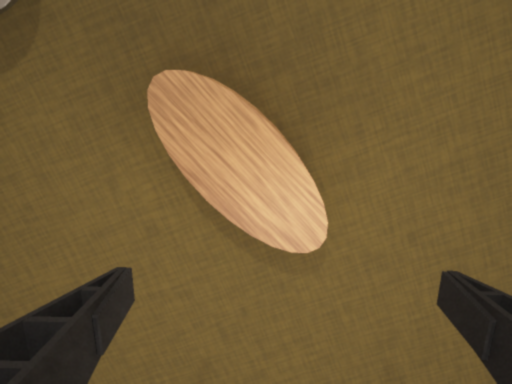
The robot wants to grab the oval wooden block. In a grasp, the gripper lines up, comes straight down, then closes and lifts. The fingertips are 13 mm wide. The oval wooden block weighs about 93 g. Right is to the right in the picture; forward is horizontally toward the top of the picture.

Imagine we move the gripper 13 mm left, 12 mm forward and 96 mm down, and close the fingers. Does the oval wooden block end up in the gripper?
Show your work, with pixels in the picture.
Open fingertips: (163, 181) and (343, 183)
Their height above the table: 15 mm
Way in: clear.
The fingers overlap it by 12 mm from their tips.
Width at the pads: 76 mm
Once gripped, the pads press on it about 10° from head-on.
Weight: about 93 g
Center of mass: (242, 162), 14 mm horizontally from the middle of where it's gripped
The pads can hold that.
Answer: Yes

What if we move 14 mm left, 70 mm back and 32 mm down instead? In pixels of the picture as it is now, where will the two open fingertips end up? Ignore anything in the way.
(140, 376) and (358, 379)

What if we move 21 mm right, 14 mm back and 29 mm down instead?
(205, 276) and (450, 279)
